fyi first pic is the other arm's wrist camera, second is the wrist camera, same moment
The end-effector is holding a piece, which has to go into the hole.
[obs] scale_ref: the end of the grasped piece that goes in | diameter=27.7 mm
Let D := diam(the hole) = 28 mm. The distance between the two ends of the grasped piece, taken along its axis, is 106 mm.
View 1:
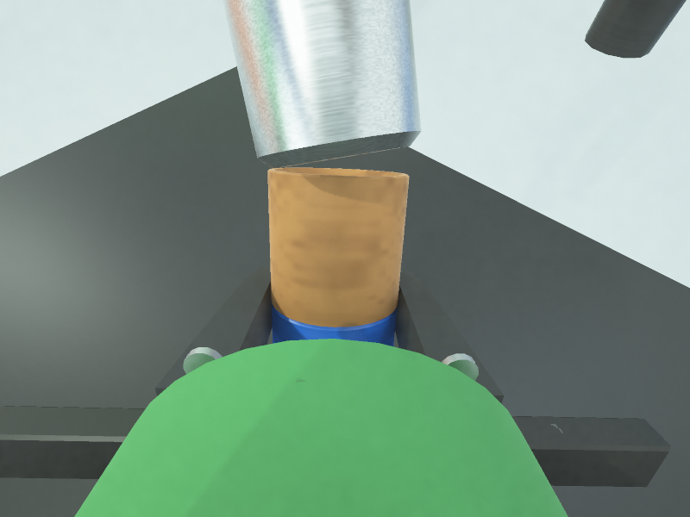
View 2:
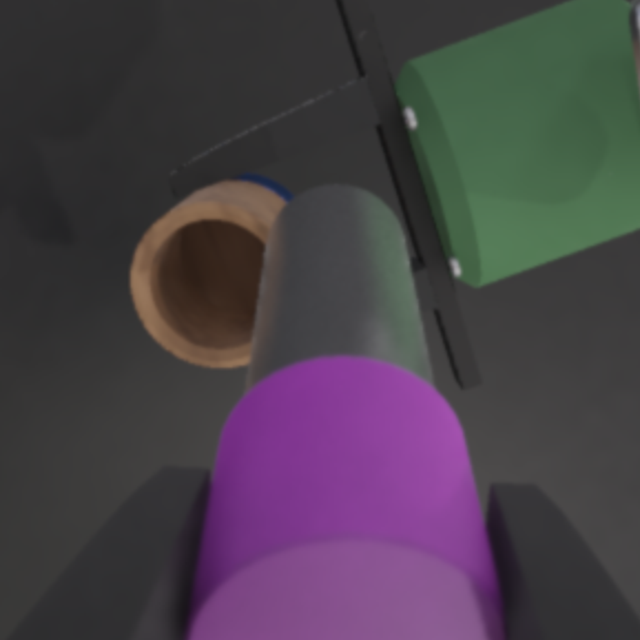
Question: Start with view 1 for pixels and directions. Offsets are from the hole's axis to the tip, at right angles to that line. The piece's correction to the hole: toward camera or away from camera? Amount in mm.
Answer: Away from camera, 27 mm.

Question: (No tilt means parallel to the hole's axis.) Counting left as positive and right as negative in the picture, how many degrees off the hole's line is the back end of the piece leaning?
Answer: 11°
